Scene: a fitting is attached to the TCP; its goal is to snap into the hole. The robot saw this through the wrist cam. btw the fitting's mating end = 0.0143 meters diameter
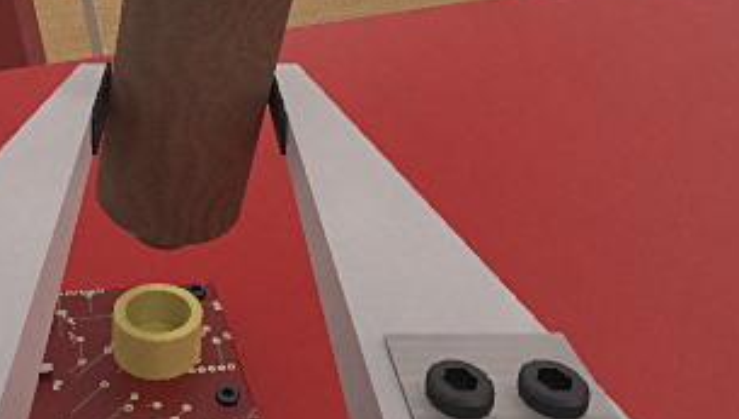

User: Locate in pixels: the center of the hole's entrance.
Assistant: (157,310)
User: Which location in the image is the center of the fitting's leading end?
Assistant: (162,227)
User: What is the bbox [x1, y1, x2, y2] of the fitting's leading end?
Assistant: [130, 205, 194, 250]
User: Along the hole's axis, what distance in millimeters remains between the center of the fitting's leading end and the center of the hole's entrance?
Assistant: 24.3 mm
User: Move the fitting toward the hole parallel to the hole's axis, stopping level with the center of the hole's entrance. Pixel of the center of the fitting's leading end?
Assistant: (159,326)
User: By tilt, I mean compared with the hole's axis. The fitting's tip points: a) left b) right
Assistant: a
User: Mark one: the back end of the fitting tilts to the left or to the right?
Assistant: right
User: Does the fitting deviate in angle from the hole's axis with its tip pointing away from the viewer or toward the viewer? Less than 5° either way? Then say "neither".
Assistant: Away
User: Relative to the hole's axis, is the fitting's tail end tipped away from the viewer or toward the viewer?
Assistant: Toward
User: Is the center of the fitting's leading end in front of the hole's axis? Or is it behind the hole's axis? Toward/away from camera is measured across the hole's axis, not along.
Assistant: In front
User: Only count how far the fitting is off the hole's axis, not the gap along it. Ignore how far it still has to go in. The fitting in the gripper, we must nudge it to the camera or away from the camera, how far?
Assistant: Away from the camera, 5.3 mm.
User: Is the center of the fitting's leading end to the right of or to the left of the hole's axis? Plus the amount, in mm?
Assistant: Right, 0.4 mm
